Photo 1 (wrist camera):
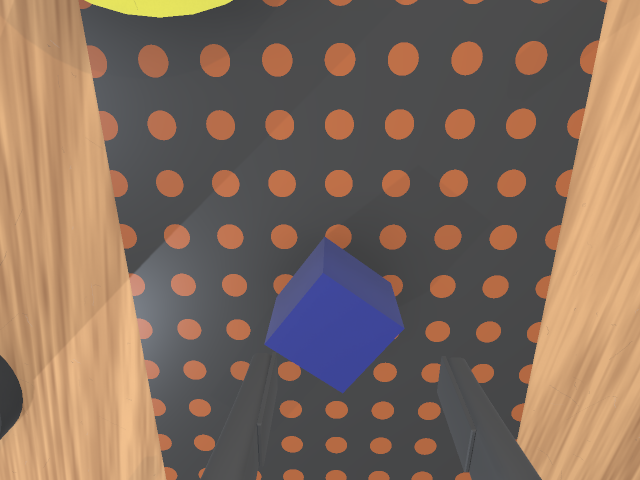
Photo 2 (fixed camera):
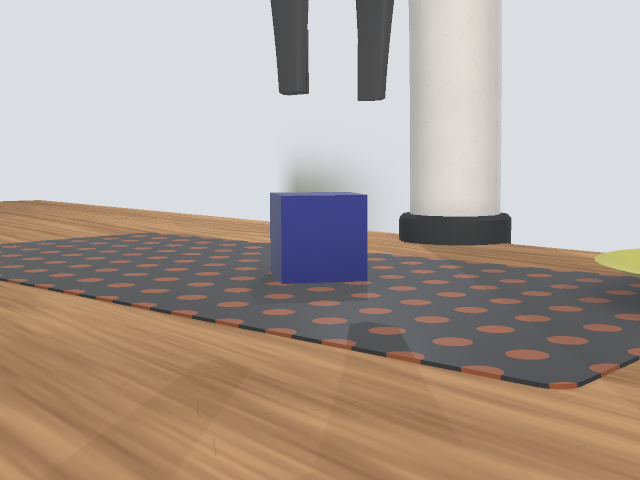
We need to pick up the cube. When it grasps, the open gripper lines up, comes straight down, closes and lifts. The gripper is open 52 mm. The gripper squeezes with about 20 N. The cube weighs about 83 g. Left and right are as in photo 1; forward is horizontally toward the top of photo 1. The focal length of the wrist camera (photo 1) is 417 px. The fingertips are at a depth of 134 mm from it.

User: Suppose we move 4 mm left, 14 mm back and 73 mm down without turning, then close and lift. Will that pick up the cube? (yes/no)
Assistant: no

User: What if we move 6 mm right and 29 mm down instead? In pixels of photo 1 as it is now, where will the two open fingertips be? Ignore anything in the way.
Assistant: (302, 322) and (436, 324)

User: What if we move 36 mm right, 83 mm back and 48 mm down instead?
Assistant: (367, 447) and (472, 450)

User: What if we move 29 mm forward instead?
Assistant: (273, 289) and (448, 293)
